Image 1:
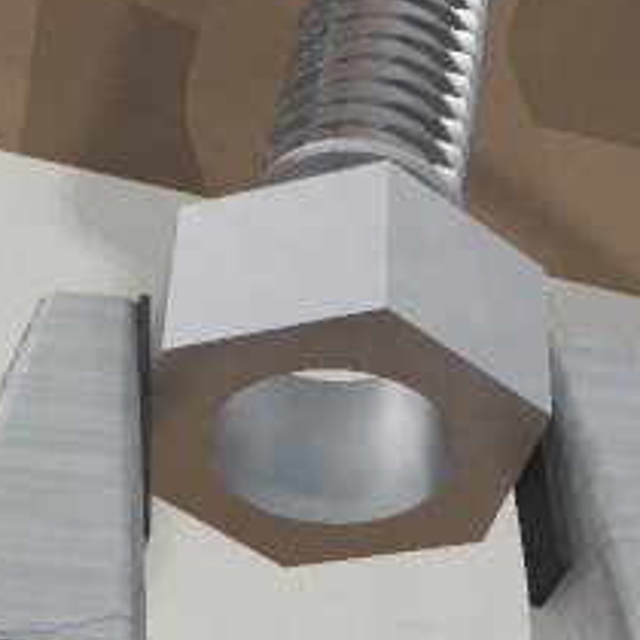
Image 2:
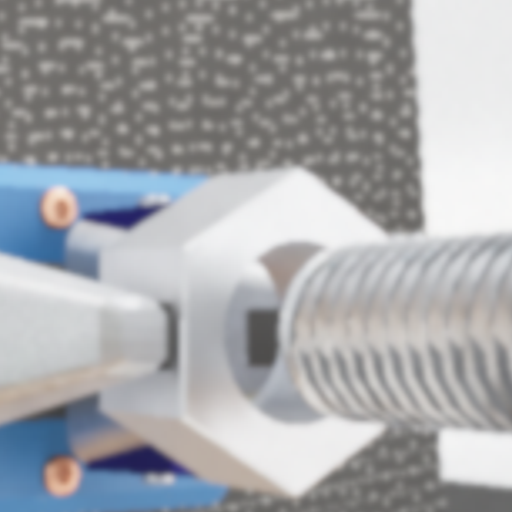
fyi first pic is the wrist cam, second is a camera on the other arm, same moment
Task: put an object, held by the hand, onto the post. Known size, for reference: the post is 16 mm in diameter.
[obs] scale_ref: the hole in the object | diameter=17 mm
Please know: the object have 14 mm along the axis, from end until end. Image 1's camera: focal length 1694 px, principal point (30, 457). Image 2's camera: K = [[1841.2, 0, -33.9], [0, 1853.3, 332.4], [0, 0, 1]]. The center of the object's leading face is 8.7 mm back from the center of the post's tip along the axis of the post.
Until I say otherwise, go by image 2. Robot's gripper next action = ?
Swing the object's back end 6° to the far side, pivoting on its leading end. Then slide it straight on.
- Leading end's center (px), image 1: (336, 305)
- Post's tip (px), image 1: (353, 222)
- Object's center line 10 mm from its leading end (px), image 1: (331, 410)
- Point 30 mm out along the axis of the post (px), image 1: (290, 540)
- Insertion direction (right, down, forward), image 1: [0.25, -0.78, 0.58]
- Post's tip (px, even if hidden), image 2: (354, 332)
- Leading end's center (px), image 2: (300, 332)
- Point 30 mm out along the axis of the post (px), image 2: (186, 332)
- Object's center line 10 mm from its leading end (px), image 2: (234, 330)
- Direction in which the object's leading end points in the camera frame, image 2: [0.47, 0.02, -0.88]
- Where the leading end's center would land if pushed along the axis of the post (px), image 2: (354, 332)
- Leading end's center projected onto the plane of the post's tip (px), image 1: (352, 222)
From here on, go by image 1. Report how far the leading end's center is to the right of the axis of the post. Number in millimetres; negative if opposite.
-0.1
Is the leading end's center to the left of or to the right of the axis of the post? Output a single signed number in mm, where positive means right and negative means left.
-0.1
